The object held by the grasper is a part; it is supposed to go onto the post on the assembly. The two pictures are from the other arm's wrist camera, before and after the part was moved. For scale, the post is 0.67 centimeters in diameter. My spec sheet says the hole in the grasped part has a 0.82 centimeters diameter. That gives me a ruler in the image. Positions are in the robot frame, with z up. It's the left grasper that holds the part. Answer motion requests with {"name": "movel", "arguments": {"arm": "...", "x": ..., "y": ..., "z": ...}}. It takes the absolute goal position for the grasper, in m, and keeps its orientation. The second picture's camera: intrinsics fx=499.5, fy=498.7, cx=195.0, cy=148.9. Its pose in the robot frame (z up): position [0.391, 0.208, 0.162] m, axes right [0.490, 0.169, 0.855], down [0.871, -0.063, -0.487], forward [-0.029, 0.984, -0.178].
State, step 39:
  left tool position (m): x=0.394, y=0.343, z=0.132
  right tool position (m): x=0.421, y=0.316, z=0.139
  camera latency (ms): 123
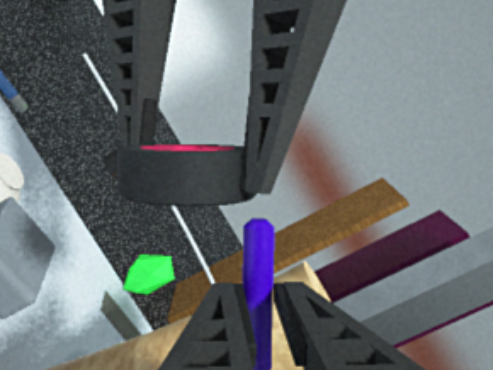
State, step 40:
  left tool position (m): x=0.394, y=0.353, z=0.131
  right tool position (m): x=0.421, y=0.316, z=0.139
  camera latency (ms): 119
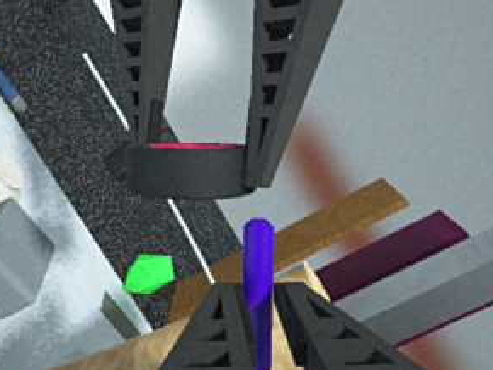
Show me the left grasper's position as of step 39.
x=0.394, y=0.343, z=0.132
